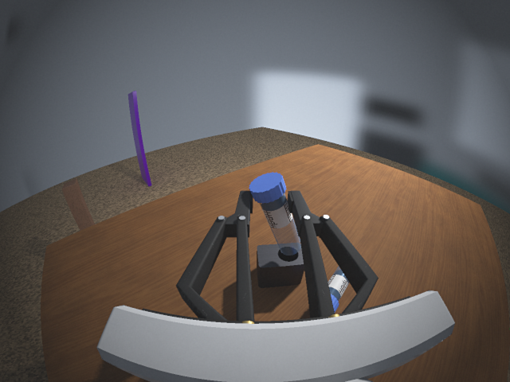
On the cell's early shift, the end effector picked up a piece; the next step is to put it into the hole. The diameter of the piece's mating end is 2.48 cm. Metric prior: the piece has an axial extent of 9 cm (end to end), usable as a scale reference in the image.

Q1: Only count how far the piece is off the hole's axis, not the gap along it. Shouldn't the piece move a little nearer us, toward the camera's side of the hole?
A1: No
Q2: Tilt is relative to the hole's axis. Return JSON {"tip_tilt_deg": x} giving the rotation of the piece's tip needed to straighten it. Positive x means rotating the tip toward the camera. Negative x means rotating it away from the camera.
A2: {"tip_tilt_deg": 8}
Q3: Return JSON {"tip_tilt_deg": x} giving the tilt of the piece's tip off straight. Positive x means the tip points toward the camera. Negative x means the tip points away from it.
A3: {"tip_tilt_deg": -8}
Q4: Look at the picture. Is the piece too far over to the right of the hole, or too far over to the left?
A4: right
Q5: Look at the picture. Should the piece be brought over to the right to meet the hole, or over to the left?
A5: left
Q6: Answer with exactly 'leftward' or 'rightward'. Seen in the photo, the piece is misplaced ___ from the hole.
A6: rightward
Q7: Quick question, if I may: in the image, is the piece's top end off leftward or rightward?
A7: It is off 19° leftward.
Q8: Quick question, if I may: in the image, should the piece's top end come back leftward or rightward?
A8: It should come back 19° rightward.
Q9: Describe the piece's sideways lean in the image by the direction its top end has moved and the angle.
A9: Left, 19°
